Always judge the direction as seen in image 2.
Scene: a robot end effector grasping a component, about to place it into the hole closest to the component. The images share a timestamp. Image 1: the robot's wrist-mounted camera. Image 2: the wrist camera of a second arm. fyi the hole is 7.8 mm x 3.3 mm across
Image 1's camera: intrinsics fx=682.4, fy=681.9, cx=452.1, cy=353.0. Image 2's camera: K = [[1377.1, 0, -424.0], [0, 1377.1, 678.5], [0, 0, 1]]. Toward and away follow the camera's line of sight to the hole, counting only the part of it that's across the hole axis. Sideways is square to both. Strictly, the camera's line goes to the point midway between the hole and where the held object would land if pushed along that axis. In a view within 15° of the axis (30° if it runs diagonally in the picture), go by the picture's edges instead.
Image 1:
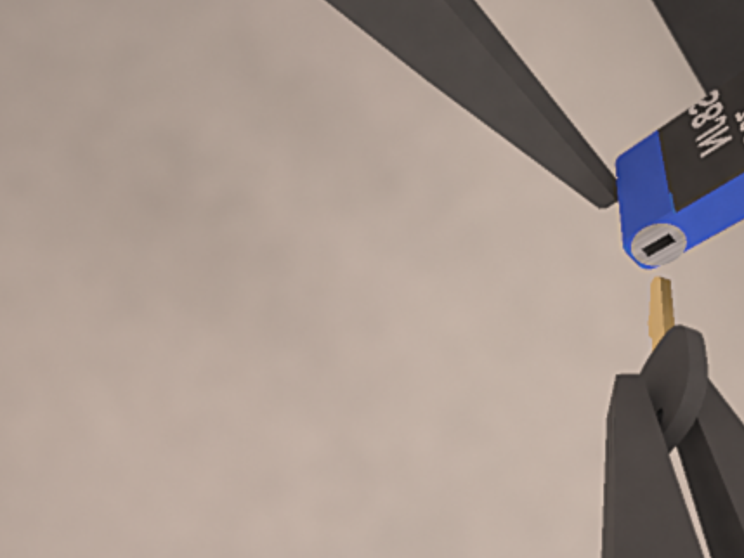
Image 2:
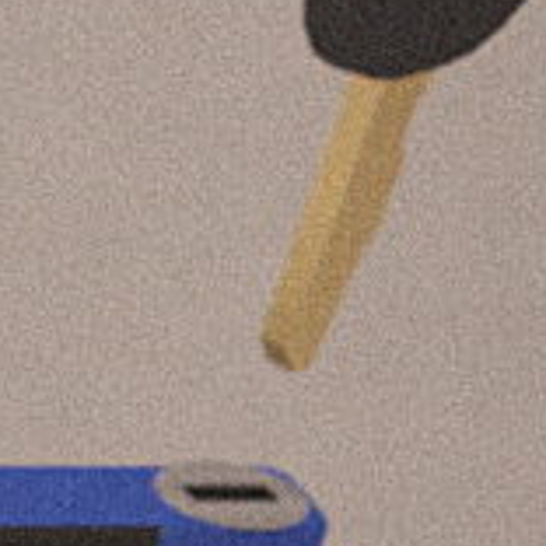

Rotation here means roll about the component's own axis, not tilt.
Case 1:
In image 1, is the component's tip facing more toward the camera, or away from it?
away

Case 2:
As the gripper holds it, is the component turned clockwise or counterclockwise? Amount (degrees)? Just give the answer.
clockwise, 15.3°
